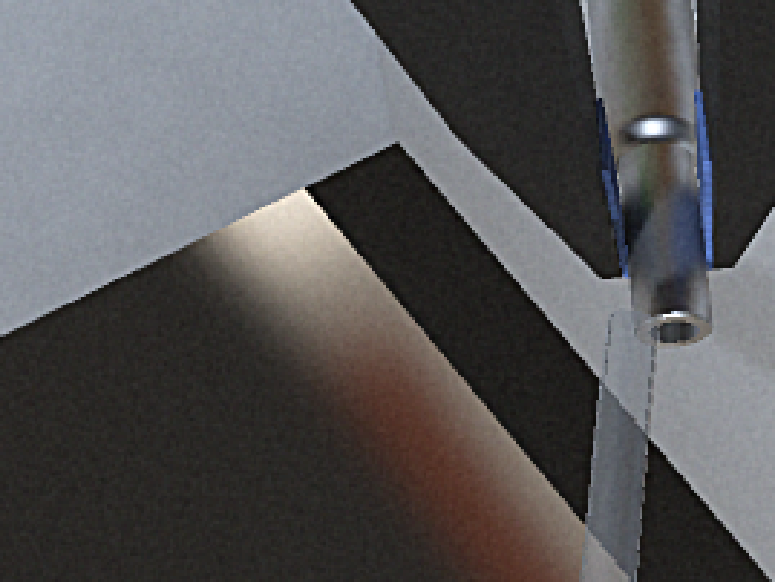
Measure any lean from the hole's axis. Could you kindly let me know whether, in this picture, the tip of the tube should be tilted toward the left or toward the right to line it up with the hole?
The tip should be tilted toward the left.
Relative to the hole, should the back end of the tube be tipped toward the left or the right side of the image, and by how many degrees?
Toward the right side, 10 degrees
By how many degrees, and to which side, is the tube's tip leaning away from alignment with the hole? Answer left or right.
10 degrees, right
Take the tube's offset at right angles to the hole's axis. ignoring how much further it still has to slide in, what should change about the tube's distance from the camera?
make it farther
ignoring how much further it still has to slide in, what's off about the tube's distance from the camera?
it's too close
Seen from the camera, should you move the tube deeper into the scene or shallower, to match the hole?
Deeper
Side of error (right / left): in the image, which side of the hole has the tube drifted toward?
Left
